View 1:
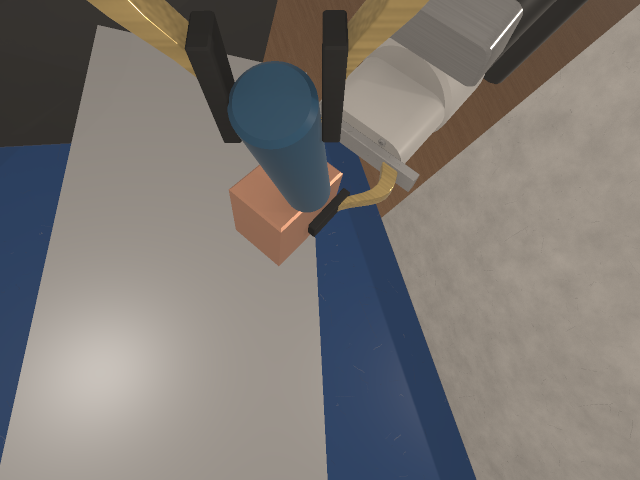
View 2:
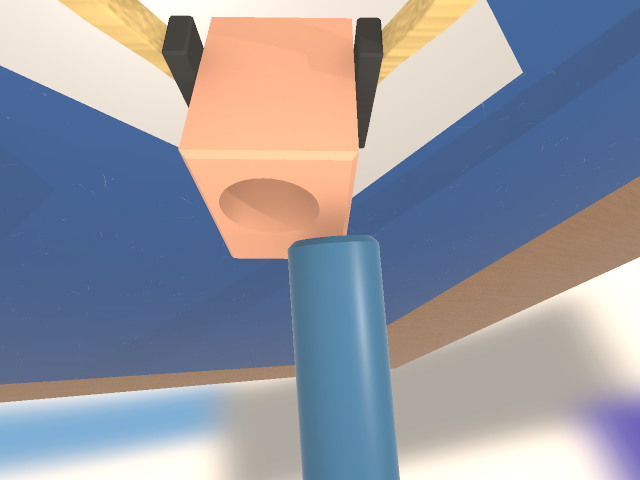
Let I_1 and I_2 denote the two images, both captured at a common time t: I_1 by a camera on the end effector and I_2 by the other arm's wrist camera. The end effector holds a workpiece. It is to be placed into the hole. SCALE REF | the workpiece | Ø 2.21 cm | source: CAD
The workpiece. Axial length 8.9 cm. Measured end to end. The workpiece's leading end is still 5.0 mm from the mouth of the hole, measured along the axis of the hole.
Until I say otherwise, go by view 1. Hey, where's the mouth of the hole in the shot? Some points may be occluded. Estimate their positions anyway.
(292, 171)

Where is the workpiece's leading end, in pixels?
(307, 190)

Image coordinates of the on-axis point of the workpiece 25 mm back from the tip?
(301, 176)

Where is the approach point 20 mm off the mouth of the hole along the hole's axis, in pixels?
(294, 145)

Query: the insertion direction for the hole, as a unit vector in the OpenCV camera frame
[-0.13, 0.44, 0.89]

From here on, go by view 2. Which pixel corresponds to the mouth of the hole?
(269, 208)

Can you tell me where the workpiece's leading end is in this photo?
(332, 239)

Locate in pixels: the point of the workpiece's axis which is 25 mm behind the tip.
(340, 344)

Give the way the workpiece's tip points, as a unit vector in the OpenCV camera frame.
[-0.07, -0.99, 0.09]

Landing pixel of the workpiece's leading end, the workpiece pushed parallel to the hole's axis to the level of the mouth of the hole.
(332, 222)

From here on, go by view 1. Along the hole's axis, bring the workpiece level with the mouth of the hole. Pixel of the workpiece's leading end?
(306, 196)

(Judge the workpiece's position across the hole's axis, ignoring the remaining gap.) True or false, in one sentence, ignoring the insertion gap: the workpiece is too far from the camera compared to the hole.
False, it is not too far from the camera.

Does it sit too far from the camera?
No.

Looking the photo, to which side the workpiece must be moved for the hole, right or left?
Left

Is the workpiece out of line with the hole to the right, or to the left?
right

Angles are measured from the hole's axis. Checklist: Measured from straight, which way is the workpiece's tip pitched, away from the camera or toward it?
The tip is pitched 21° away from the camera.

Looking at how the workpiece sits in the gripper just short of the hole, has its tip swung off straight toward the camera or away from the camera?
Its tip has swung 21° away from the camera.

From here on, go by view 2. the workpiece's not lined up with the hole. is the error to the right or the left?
to the right
